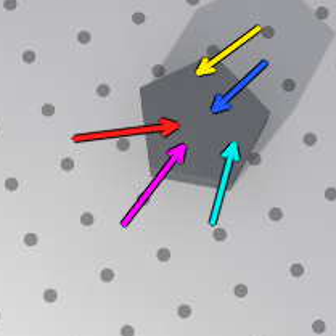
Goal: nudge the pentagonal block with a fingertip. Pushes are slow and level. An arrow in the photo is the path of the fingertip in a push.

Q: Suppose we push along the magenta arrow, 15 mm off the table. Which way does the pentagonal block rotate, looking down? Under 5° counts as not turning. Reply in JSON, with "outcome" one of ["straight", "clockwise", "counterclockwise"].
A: {"outcome": "straight"}
